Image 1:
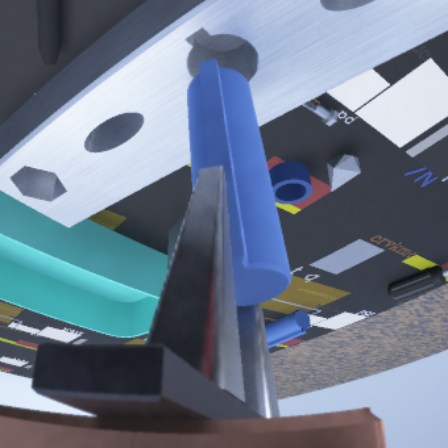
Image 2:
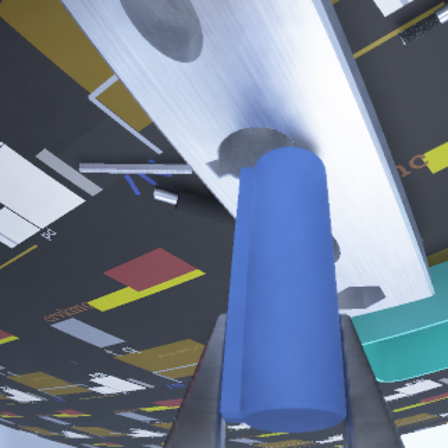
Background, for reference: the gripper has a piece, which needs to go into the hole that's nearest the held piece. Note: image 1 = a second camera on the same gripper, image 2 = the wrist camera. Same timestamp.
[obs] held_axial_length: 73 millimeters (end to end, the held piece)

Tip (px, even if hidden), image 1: (218, 91)
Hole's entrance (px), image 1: (222, 63)
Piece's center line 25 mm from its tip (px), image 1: (225, 143)
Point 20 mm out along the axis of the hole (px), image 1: (224, 105)
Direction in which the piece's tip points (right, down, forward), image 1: [-0.14, -0.73, 0.67]
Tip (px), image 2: (289, 172)
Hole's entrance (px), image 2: (257, 156)
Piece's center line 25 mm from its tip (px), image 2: (290, 239)
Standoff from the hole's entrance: 2.9 mm
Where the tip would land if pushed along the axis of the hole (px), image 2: (289, 165)
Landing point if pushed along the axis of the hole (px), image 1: (218, 86)

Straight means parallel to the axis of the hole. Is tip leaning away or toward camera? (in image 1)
away

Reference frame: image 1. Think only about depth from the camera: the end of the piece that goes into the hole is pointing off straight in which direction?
Away from the camera

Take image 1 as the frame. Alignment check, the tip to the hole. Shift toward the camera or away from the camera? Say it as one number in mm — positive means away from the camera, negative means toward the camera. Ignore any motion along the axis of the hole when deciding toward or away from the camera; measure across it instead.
-10.0

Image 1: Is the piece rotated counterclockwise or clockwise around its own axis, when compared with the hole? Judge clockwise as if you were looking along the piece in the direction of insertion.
Clockwise

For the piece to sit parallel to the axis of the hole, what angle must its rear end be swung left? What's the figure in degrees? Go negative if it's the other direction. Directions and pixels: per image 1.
4

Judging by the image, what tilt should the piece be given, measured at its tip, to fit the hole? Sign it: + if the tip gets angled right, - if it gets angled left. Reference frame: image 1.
4°

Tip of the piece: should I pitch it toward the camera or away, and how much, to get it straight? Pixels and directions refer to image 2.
Toward, 5°

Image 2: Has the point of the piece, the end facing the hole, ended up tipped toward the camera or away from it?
Away from it
